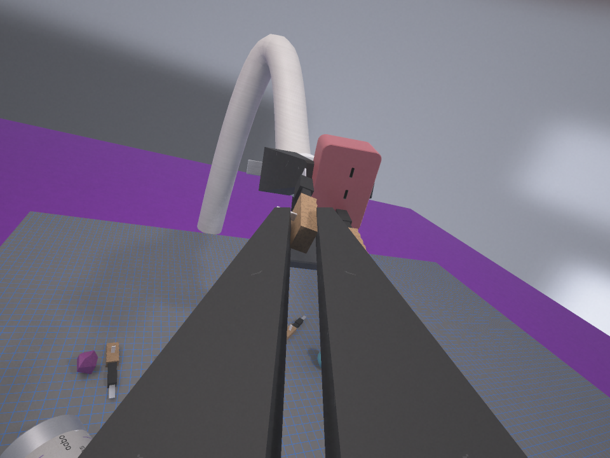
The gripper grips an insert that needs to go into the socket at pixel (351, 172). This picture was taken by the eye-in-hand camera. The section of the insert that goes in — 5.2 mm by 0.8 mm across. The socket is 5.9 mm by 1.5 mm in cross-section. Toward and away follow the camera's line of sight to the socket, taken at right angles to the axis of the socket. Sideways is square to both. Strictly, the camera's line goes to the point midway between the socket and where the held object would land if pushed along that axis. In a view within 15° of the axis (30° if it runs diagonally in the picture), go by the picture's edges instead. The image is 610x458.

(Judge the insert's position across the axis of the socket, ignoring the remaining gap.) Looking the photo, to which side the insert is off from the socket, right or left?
Left
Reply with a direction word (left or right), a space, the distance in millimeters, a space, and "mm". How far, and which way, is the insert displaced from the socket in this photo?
left 26 mm
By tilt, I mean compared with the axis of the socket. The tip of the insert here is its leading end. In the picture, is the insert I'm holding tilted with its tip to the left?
No
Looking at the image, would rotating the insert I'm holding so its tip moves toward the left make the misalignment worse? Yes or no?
No
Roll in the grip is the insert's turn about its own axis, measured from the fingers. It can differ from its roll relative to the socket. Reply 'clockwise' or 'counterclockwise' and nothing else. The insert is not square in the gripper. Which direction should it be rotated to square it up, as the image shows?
counterclockwise
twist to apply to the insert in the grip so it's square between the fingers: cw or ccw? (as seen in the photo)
ccw
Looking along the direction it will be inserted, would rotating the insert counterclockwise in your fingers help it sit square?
Yes
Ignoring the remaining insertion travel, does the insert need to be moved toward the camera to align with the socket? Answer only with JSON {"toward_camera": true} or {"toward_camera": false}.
{"toward_camera": false}
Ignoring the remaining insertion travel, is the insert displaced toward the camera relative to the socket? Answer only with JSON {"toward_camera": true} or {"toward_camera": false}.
{"toward_camera": true}
